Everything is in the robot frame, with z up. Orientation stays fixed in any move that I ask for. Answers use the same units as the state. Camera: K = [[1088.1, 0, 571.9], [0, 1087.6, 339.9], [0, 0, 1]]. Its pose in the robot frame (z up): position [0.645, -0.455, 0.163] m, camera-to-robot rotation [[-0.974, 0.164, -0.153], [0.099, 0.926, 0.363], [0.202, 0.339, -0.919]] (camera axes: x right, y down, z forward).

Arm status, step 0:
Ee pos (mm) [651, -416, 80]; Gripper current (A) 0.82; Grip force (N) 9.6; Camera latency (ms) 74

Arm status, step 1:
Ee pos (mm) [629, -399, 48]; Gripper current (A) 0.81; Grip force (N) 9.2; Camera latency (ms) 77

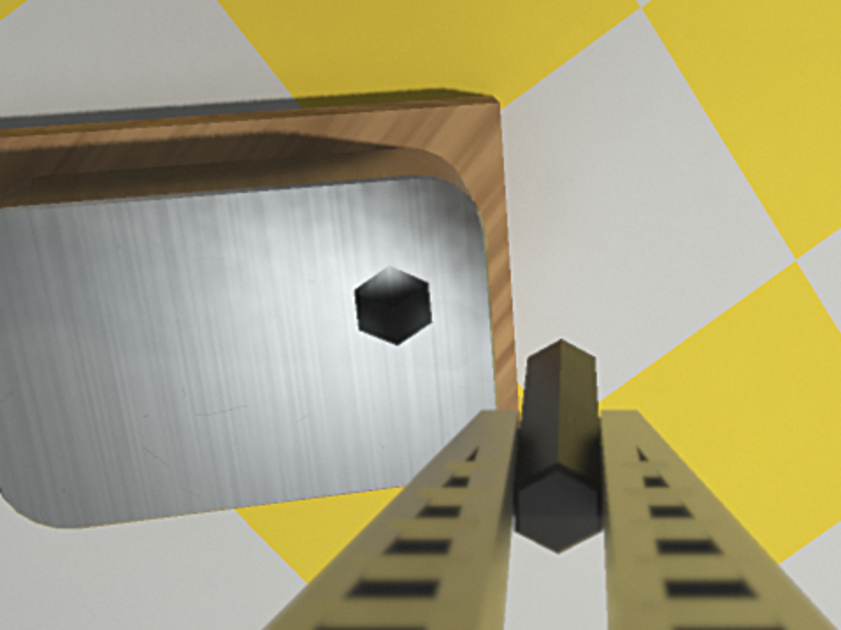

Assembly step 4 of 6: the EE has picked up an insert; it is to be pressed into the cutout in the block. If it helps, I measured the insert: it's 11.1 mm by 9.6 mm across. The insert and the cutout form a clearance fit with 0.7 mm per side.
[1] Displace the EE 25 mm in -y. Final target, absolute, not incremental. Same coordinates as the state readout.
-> [629, -424, 48]

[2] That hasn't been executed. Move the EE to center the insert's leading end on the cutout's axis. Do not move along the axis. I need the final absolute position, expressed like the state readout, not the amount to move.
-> [651, -408, 48]
